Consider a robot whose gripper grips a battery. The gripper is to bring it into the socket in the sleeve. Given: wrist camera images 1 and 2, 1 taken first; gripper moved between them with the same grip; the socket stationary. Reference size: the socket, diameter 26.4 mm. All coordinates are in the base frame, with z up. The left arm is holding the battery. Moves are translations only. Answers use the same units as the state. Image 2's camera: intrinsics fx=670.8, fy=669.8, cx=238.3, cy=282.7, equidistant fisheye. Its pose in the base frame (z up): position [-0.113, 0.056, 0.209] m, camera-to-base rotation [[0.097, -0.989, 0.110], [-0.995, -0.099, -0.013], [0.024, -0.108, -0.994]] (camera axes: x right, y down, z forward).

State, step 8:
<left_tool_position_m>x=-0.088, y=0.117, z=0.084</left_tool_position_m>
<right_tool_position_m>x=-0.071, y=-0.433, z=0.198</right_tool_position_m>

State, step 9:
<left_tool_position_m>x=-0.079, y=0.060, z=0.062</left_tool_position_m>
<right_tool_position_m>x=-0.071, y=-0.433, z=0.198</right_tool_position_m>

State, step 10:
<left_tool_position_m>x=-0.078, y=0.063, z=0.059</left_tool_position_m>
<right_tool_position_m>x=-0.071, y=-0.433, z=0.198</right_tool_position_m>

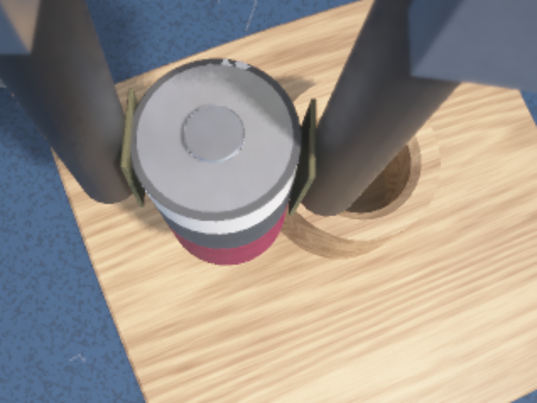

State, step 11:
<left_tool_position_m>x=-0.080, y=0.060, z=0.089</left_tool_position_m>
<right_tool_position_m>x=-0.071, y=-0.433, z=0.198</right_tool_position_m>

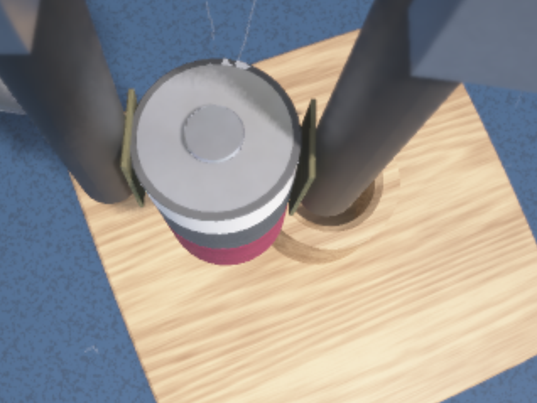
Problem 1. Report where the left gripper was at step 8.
x=-0.088, y=0.117, z=0.084
